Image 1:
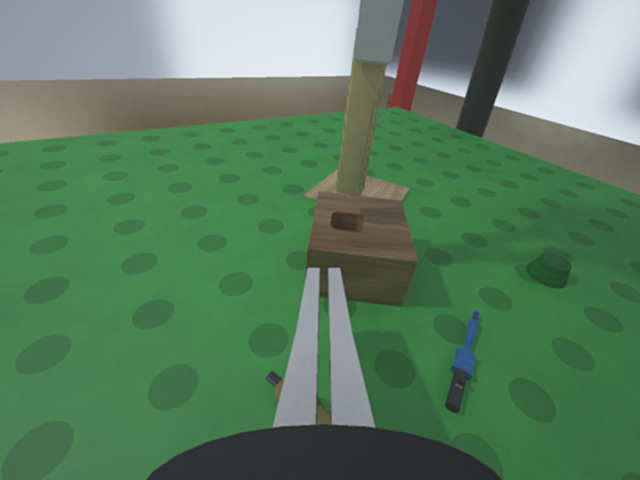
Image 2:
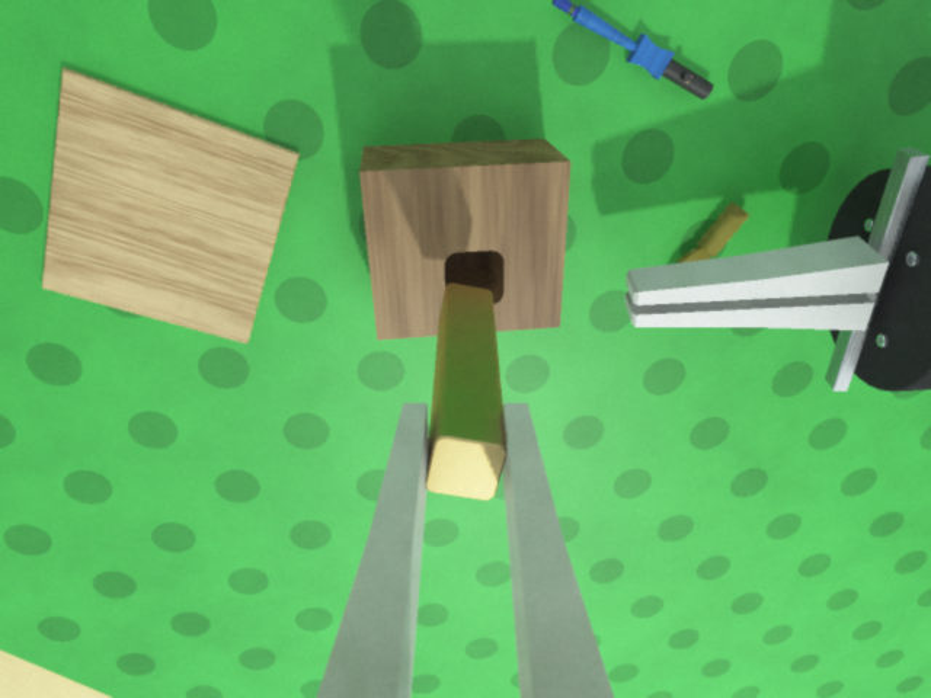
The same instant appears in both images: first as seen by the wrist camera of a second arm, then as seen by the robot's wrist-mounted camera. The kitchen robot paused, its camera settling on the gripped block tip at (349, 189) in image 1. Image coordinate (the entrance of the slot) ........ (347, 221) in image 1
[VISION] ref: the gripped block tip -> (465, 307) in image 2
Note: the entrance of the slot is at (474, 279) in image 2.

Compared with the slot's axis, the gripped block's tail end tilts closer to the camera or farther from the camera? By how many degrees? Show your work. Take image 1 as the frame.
If it were straight, the gripped block would be seen about 63° from end-on
It's seen about 70° from end-on
Its tail end leans 70 - 63 = 7° farther from the camera, so its tip points closer to the camera
=> 7 deg farther
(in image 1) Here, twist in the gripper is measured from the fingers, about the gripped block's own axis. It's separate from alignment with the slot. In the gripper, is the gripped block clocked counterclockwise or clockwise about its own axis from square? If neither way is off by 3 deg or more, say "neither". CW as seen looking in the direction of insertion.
Clockwise
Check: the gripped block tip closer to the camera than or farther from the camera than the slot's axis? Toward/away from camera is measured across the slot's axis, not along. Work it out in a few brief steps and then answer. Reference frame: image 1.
Image 1: tip at (349, 189), slot at (347, 221)
Image 2: tip at (465, 307), slot at (474, 279)
Let g be the gap along the axis, d the offset away from image 1's camera, and s the offset to the right in image 1
s ≈ -1.5 mm
In image 1 it looks 20.2 mm out along the axis: 0.84 g + 0.54 d = 20.2
In image 2 it looks -5.8 mm across the axis (right is positive): -0.94 d + 0.33 s = -5.8
Solving: g = 20.4 mm, d = 5.6 mm
=> Farther
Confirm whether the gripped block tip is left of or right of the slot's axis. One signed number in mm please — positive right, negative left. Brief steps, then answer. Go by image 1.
Tip at (349, 189), slot at (347, 221)
Gap along the axis ≈ 20.4 mm
Pushed straight in, it lands at (345, 216)
Its miss has a component of 2.3 px left
Scale that way ≈ 1.48 px/mm
Offset = 2.3 / 1.48 = 1.6 mm
=> -1.6
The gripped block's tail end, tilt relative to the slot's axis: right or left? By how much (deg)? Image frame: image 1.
0 deg
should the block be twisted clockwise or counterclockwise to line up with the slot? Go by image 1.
counterclockwise
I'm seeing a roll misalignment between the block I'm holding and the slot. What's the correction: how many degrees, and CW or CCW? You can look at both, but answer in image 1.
13° CCW
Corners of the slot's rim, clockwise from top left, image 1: (331, 210), (363, 214), (364, 232), (329, 228)
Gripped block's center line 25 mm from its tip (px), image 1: (356, 150)
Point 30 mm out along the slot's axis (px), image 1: (353, 180)
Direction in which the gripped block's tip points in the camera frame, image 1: [-0.10, 0.85, 0.51]
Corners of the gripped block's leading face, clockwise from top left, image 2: (447, 282), (492, 291), (482, 330), (439, 323)
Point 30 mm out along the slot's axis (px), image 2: (485, 315)
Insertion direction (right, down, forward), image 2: [-0.11, -0.49, 0.86]
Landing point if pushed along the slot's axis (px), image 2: (459, 283)
